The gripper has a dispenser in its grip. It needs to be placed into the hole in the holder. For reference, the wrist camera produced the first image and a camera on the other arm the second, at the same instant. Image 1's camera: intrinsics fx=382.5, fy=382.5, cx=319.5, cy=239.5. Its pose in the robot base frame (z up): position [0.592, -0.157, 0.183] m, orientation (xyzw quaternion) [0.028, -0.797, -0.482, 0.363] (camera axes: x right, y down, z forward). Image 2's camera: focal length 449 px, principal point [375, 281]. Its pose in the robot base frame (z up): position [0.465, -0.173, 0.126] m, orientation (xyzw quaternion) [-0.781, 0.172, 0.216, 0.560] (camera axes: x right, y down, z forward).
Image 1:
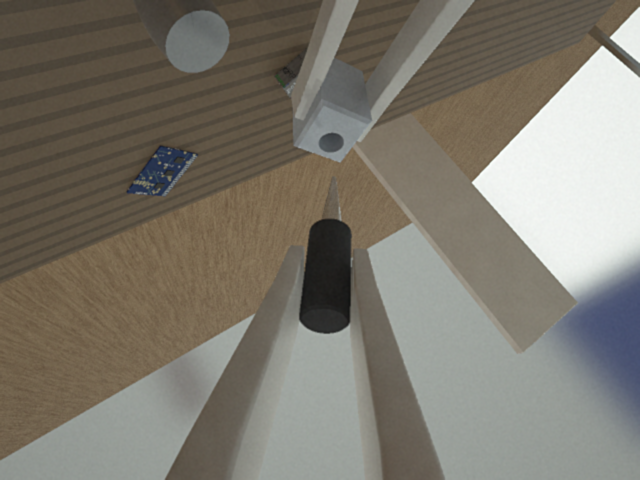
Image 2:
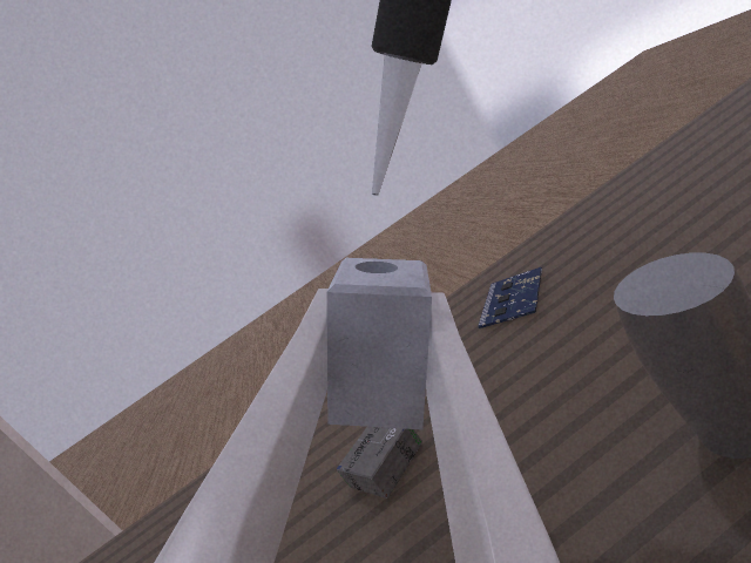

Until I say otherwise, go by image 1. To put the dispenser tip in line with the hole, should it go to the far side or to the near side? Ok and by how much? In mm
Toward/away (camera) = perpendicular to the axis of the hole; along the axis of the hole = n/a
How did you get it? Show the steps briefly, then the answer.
Image 1: tip at [334, 177], hole at [331, 142]
Image 2: tip at [375, 194], hole at [376, 267]
Let g be the gap along the axis, d the offset away from image 1's camera, and s the offset to the right in image 1
s ≈ -0.4 mm
In image 1 it looks 17.4 mm out along the axis: 0.67 g + 0.75 d = 17.4
In image 2 it looks 22.7 mm out along the axis: 0.96 g + 0.24 d - 0.15 s = 22.7
Solving: g = 22.9 mm, d = 2.7 mm
Final answer: Near side, 2.7 mm
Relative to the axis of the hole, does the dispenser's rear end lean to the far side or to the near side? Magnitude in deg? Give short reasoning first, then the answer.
If it were straight, the dispenser would be seen about 47° from end-on
It's seen about 37° from end-on
Its rear end leans 47 - 37 = 10° to the near side, so its tip points to the far side
Final answer: Near side, 10 deg
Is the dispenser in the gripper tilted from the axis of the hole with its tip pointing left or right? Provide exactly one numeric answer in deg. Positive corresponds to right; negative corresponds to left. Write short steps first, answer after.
Tip at [334, 177]
50 mm back along its center line: [329, 250]
If it were straight, that would be at [342, 261]
The difference has a component of 12.0 px left
At about 2.33 px/mm, that's 12.0 / 2.33 = 5.2 mm
Its rear end leans asin(5.2 / 50) = 6° that way, so its tip points right
Final answer: +6
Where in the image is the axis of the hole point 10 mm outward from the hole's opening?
[332, 156]
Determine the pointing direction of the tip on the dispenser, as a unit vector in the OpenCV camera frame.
[0.07, -0.72, 0.69]
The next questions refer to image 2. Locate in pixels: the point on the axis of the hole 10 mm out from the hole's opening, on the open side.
[377, 236]
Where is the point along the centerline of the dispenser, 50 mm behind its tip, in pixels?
[412, 14]
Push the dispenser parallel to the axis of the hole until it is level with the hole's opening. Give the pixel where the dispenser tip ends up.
[373, 264]
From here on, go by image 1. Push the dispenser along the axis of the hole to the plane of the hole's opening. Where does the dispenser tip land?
[330, 146]
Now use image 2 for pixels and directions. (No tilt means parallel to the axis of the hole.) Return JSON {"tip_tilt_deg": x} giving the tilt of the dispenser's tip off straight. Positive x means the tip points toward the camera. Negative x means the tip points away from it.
{"tip_tilt_deg": -6}
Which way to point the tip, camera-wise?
Toward the camera.
